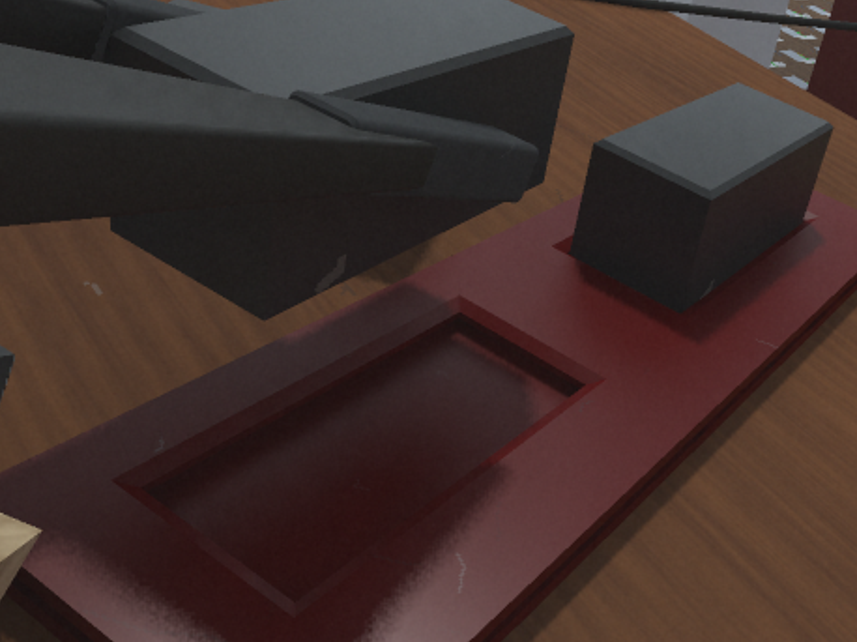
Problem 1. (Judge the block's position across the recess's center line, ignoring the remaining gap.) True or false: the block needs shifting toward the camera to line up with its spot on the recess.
True
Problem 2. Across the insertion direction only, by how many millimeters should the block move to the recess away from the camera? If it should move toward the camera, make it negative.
-16.8 mm
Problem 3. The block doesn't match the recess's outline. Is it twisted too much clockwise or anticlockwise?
anticlockwise
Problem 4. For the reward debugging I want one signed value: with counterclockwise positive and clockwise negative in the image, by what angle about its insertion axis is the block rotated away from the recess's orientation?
3°
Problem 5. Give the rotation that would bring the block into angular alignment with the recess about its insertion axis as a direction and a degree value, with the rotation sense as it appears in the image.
clockwise 3 deg
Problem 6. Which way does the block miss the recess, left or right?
left
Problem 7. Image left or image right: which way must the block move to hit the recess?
Image right
